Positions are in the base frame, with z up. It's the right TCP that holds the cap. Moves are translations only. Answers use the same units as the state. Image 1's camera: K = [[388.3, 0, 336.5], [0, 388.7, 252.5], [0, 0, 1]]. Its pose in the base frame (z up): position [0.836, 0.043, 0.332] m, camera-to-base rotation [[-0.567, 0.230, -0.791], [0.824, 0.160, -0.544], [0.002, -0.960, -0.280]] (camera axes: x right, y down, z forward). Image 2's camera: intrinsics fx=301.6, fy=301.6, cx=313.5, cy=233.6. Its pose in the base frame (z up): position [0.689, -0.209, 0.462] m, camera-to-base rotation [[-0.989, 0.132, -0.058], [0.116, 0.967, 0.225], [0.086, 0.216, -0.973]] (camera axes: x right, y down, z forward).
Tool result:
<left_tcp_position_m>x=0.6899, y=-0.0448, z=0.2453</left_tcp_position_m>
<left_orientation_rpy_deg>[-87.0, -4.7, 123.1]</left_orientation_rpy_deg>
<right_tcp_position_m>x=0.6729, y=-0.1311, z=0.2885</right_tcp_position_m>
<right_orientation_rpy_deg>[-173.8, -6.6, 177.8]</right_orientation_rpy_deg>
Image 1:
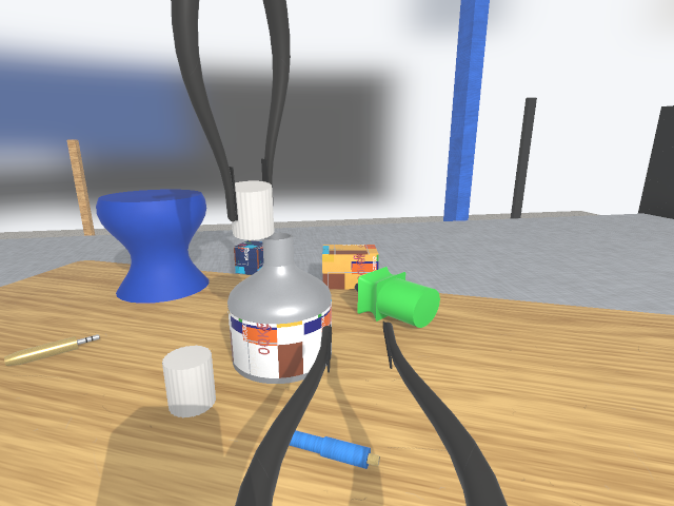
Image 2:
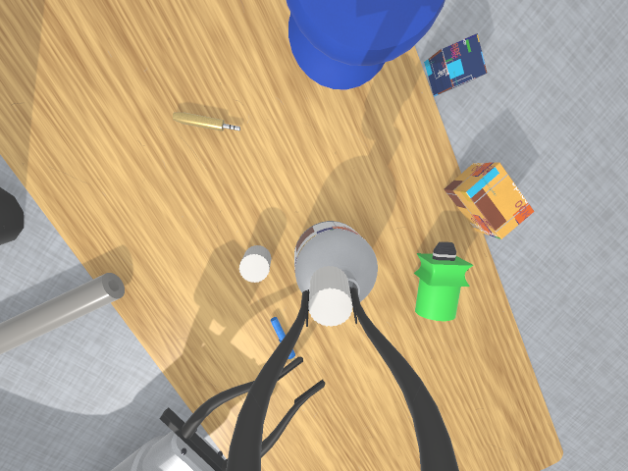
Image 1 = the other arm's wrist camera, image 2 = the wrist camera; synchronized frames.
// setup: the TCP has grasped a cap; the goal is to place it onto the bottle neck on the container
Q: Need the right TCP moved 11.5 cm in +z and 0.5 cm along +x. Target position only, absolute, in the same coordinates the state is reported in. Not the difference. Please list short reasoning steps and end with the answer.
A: Now at x=0.6729, y=-0.1311, z=0.2885
Move by x=0.0050, y=0.0000, z=0.1150
x: 0.6729 + 0.0050 = 0.6779
y: -0.1311 + 0.0000 = -0.1311
z: 0.2885 + 0.1150 = 0.4035
Final answer: x=0.6779, y=-0.1311, z=0.4035
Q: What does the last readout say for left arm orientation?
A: [-87.0, -4.7, 123.1]
